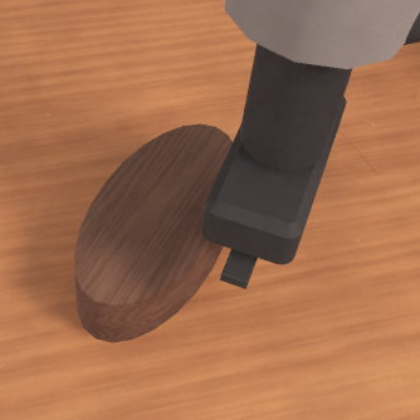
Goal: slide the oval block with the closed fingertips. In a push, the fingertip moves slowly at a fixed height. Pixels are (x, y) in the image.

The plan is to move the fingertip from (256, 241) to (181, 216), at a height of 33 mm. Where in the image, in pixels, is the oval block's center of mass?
(159, 226)

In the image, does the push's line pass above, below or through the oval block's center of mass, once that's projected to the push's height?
Through it

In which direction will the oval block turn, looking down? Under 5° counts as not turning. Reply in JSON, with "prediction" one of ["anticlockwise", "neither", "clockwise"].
{"prediction": "neither"}
